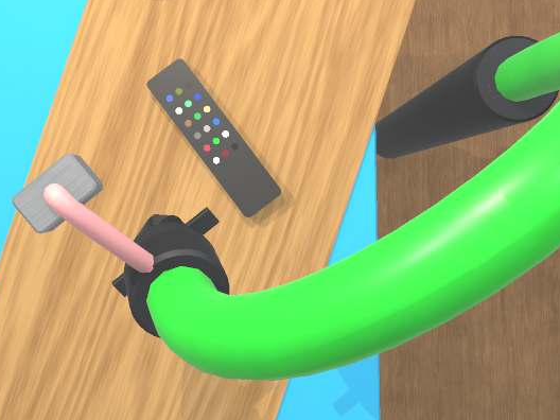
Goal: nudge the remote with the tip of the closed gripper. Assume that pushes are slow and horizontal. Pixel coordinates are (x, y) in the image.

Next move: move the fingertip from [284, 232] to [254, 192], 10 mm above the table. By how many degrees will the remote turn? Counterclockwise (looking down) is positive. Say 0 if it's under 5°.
0
